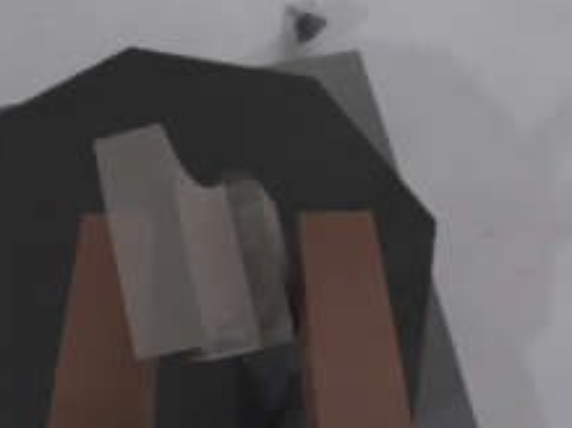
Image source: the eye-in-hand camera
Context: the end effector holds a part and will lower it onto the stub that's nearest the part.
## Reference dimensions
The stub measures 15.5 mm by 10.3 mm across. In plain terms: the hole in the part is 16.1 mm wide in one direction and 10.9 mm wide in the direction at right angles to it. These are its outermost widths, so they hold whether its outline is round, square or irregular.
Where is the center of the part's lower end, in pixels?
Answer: [239, 280]
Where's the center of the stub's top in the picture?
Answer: [269, 338]
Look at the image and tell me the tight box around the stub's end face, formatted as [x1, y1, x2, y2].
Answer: [235, 295, 303, 381]
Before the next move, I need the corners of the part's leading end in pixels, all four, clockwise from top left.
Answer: [173, 224], [273, 198], [308, 337], [203, 361]
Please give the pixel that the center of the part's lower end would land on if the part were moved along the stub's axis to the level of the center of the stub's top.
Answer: [237, 340]
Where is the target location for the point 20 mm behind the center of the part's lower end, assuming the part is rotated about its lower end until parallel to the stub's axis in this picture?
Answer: [240, 223]
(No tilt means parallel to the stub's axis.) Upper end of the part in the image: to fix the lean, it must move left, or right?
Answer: right
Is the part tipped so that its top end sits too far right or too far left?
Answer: left
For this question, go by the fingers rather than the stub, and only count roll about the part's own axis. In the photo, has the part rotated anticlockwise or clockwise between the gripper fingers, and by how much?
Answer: It has rotated 12° anticlockwise between the fingers.
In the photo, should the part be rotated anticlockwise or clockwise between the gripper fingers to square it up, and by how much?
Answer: It should be rotated 12° clockwise between the fingers.
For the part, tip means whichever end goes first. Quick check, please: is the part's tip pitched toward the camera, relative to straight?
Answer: No
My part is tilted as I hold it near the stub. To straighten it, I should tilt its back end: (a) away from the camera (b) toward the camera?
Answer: a
